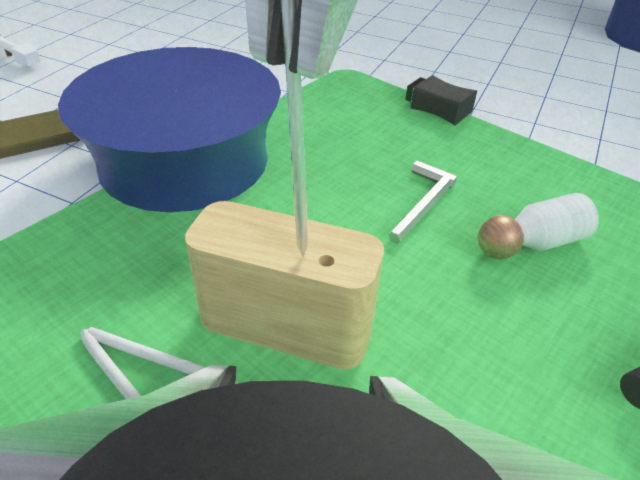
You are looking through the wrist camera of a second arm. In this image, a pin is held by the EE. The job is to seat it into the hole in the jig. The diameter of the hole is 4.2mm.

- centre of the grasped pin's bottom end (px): [303, 256]
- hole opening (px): [326, 260]
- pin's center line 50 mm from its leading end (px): [293, 69]
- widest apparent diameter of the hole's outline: 16 px
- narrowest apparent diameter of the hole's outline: 12 px
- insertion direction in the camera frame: [-0.02, 0.73, 0.68]
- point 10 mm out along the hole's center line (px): [327, 231]
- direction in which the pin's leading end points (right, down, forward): [0.02, 0.75, 0.66]
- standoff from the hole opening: 0 mm
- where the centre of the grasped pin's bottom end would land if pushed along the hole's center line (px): [303, 257]
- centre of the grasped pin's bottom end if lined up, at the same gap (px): [326, 260]

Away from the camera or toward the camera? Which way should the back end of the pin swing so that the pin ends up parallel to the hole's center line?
toward

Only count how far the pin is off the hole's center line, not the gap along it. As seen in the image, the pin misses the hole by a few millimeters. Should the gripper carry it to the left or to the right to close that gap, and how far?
To the right, 6 mm

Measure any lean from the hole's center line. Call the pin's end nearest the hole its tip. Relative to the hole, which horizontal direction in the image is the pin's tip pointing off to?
Right

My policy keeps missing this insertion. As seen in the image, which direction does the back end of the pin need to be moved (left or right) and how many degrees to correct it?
Right, 3 degrees
